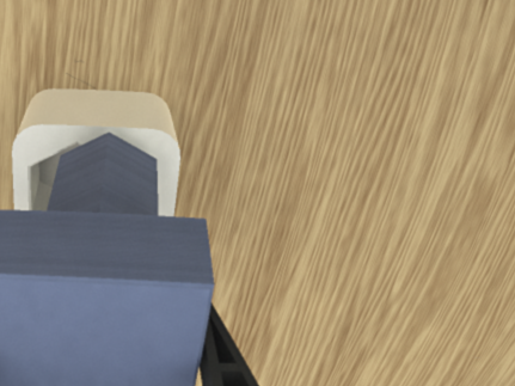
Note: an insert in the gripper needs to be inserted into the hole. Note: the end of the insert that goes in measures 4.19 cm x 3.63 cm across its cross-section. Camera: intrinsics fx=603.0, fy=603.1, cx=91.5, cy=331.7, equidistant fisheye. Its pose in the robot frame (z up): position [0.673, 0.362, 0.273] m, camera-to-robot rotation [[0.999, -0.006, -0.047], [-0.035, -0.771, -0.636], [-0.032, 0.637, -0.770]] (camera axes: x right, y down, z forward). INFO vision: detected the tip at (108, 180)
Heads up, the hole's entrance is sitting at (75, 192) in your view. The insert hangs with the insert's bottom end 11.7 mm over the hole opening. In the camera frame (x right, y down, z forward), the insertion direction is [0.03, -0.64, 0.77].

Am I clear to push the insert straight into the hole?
Not yet. Swing the insert's rear end 2 degrees right and 5 degrees towards the camera, pivoting on its tip. Shift the insert 12 mm left and 12 mm away from the camera. Then slide it straight in.
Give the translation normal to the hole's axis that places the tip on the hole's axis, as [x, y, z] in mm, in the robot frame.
[-13.6, -10.8, 0.0]
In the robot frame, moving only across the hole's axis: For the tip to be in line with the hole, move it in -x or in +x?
-x
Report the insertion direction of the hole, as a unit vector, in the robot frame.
[0.00, 0.00, -1.00]
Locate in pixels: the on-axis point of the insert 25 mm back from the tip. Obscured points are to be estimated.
(104, 216)
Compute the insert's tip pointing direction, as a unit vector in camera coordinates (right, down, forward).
[0.07, -0.70, 0.71]
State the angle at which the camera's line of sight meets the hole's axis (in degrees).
27
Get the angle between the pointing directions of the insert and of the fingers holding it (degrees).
4
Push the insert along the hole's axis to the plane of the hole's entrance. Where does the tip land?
(108, 168)
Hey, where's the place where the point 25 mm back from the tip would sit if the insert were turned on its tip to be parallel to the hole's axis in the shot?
(107, 210)
